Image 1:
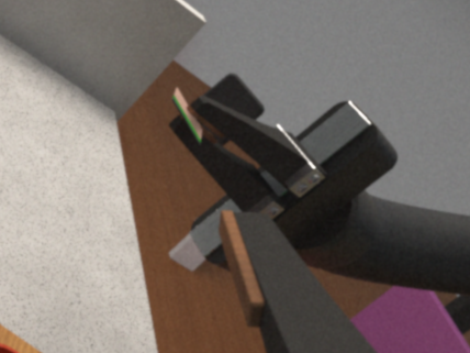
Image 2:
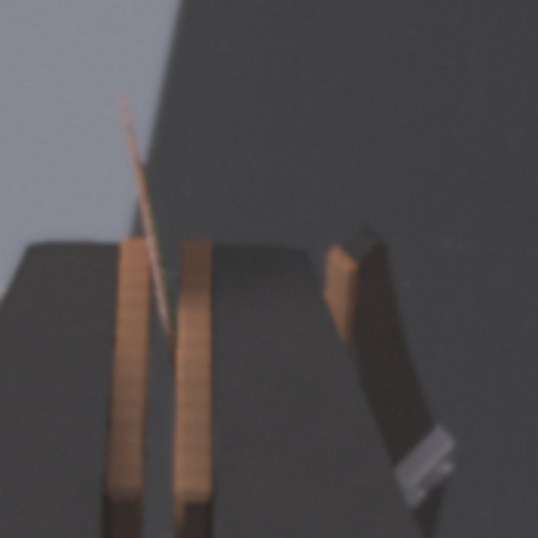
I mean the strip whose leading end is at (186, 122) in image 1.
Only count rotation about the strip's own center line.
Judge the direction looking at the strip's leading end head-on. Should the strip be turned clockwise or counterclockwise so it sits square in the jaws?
counterclockwise
